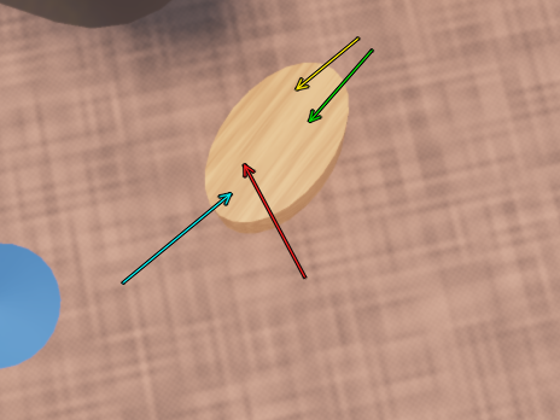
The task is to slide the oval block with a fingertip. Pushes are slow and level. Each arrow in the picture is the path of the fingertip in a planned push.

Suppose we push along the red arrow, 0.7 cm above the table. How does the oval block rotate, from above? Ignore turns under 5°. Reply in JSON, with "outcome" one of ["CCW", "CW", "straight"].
{"outcome": "CW"}
